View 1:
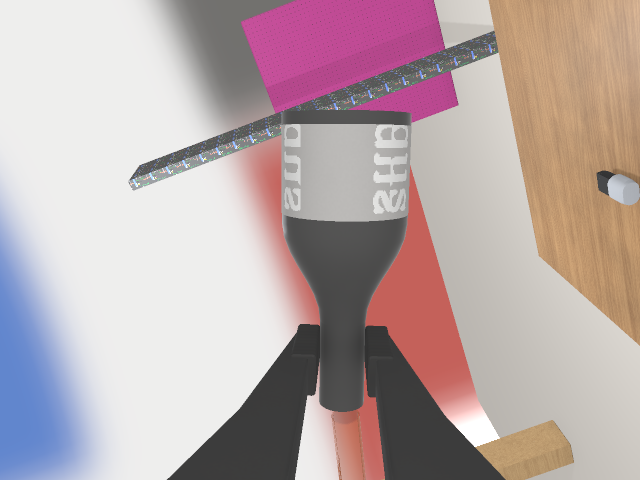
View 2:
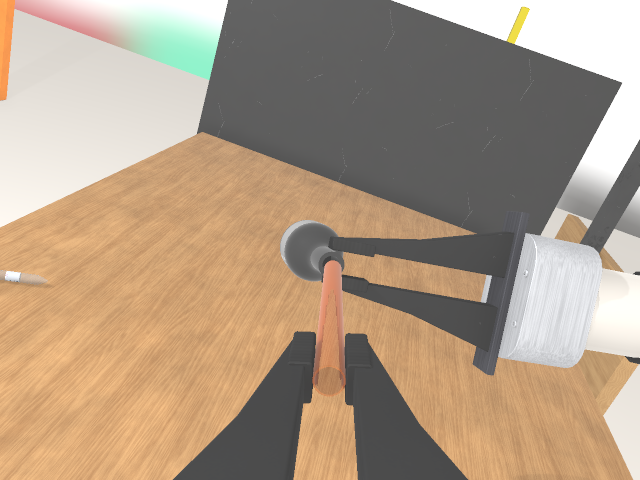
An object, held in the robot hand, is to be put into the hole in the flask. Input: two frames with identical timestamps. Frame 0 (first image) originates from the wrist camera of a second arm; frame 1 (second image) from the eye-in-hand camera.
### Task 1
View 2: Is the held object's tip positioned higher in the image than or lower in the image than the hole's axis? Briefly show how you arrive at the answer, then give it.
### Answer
Tip at x=332, y=268, hole at x=331, y=264
Gap along the axis ≈ 5.4 mm
Pushed straight in, it lands at x=331, y=267
Its miss has a component of 2.6 px down in the image
Scale that way ≈ 1.62 px/mm
Offset = 2.6 / 1.62 = 1.6 mm
Answer: Lower
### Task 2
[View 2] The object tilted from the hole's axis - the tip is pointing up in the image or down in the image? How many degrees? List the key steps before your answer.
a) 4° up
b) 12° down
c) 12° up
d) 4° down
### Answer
Tip at x=332, y=268
50 mm back along its center line: x=332, y=289
If it were straight, that would be at x=351, y=283
The difference has a component of 6.5 px down in the image
At about 1.94 px/mm, that's 6.5 / 1.94 = 3.4 mm
Its tail end leans asin(3.4 / 50) = 4° that way, so its tip points up in the image
Answer: a
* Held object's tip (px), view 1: x=345, y=415
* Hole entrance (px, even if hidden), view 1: x=341, y=401
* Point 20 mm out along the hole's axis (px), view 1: x=340, y=451
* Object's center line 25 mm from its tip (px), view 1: x=351, y=468
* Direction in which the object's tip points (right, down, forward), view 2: [0.03, -0.16, 0.99]
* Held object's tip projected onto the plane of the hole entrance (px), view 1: x=345, y=401
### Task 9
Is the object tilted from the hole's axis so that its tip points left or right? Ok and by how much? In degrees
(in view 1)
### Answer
Left, 6°
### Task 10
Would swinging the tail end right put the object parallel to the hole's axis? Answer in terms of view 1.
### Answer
No
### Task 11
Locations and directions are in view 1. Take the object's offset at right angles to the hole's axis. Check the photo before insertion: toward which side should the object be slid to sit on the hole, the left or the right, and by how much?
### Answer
The left, 1.6 mm
